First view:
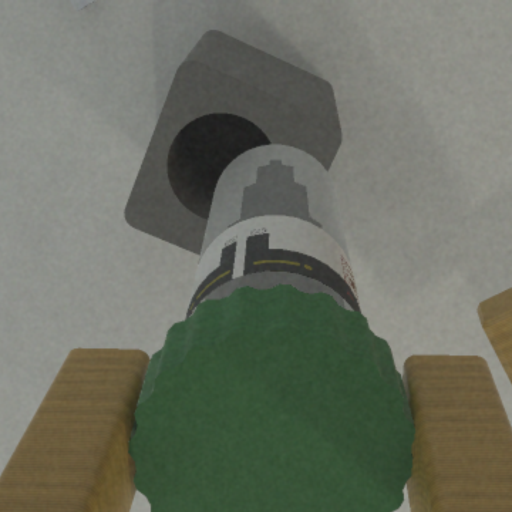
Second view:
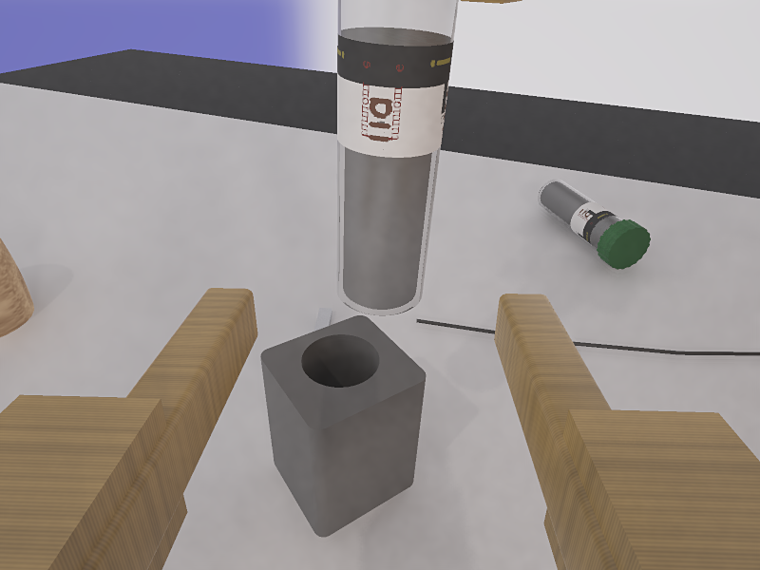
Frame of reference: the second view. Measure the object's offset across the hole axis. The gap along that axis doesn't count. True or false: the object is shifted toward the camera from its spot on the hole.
True
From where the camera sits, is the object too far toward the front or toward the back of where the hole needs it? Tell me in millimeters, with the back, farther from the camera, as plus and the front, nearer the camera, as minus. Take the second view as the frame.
-6.8 mm
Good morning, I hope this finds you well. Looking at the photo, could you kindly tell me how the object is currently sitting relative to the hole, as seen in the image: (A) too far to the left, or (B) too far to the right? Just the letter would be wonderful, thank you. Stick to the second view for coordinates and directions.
B
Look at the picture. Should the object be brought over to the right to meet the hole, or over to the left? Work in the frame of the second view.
left
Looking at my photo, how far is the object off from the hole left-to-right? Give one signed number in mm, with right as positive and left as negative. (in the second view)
+13.0 mm
